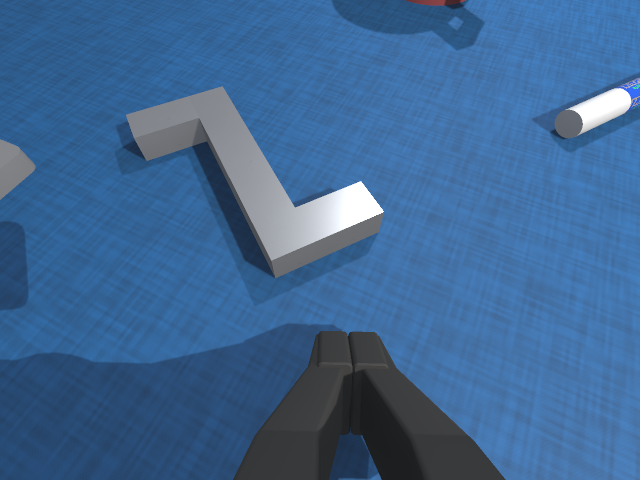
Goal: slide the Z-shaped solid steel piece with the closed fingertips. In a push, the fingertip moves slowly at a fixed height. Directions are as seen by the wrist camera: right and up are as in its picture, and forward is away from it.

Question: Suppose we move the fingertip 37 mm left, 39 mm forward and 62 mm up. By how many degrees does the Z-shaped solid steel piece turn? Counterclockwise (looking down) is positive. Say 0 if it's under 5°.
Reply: 0

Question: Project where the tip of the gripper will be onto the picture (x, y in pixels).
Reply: (263, 203)

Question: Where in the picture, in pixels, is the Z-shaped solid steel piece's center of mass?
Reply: (245, 170)

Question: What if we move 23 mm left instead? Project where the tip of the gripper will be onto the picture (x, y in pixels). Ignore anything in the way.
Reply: (284, 361)

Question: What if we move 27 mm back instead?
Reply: (353, 391)
